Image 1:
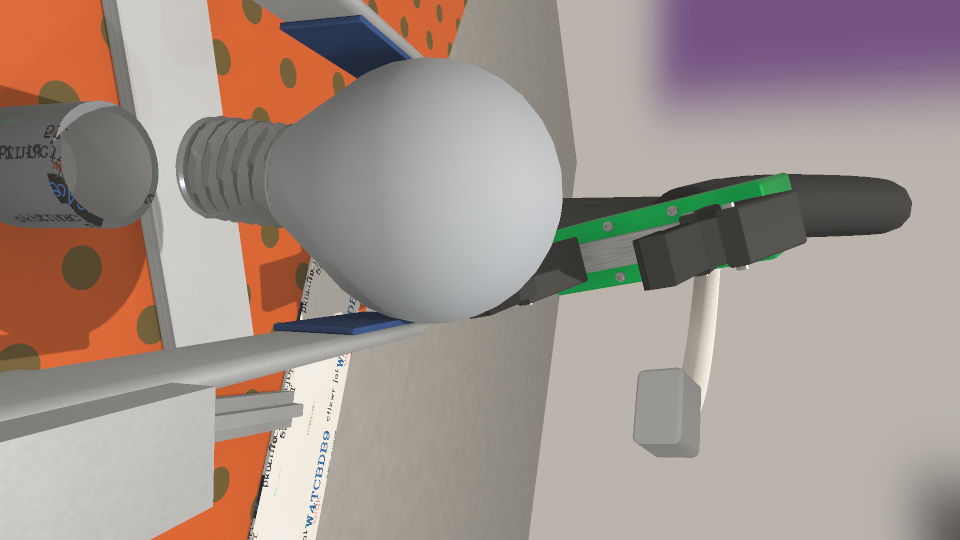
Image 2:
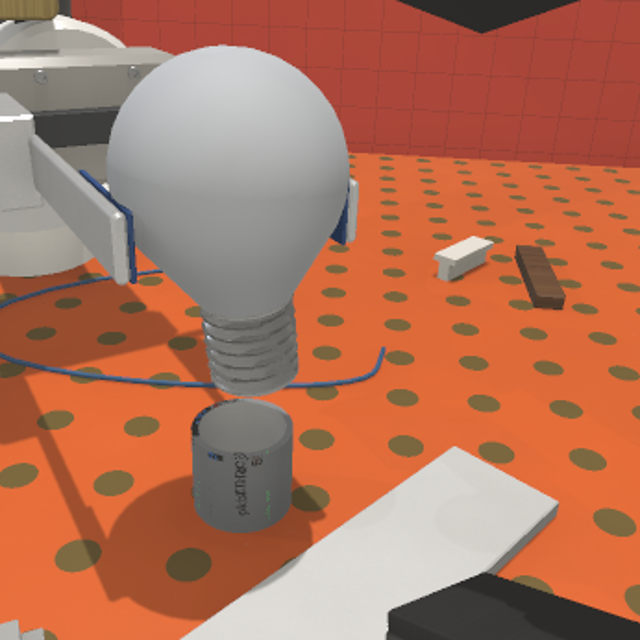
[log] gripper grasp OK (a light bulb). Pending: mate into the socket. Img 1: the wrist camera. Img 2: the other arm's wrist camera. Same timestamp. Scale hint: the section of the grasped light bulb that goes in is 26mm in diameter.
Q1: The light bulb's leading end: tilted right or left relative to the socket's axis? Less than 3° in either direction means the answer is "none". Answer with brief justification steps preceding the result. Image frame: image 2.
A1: Leading end at (255, 372)
50 mm back along its center line: (234, 209)
If it were straight, that would be at (256, 204)
The difference has a component of 21.1 px left
At about 3.96 px/mm, that's 21.1 / 3.96 = 5.3 mm
Its rear end leans asin(5.3 / 50) = 6° that way, so its leading end points right
Final answer: Right

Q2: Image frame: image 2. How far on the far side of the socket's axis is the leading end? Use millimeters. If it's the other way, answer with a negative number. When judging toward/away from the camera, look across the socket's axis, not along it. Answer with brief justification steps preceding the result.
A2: Image 2: leading end at (255, 372), socket at (242, 426)
Image 1: leading end at (210, 167), socket at (110, 165)
Let g be the gap along the axis, d the offset away from image 2's camera, and s the offset to the right in image 2
s ≈ 3.8 mm
In image 2 it looks 15.1 mm out along the axis: 0.82 g + 0.57 d - 0.01 s = 15.1
In image 1 it looks 21.8 mm out along the axis: 0.69 g - 0.58 d + 0.44 s = 21.8
Solving: g = 23.3 mm, d = -7.0 mm
Final answer: -7.0

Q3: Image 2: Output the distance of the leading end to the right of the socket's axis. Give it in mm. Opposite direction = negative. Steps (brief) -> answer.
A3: Leading end at (255, 372), socket at (242, 426)
Gap along the axis ≈ 23.3 mm
Pushed straight in, it lands at (255, 439)
Its miss has a component of 12.6 px right
Scale that way ≈ 3.31 px/mm
Offset = 12.6 / 3.31 = 3.8 mm
Final answer: 3.8

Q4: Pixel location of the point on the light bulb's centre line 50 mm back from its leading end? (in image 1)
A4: (392, 189)

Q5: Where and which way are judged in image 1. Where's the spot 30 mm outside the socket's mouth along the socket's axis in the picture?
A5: (211, 162)

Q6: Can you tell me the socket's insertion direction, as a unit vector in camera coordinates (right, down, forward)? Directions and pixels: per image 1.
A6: [-0.96, -0.02, 0.28]

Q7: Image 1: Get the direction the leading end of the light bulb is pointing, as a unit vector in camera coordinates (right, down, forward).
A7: [-0.95, -0.14, 0.27]

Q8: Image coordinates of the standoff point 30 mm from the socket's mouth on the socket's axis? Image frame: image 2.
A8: (242, 340)

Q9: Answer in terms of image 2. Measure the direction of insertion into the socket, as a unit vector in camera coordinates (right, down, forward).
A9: [-0.04, 0.90, 0.43]

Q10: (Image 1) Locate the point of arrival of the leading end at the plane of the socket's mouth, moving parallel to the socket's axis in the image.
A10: (135, 169)

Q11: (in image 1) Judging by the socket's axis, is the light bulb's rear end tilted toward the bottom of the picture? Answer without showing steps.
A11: Yes

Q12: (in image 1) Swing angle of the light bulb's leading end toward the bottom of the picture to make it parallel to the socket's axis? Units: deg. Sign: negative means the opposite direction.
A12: 7

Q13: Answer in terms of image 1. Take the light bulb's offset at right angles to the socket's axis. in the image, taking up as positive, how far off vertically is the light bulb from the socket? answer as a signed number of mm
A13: -1.1 mm

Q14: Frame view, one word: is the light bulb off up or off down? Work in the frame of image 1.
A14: down
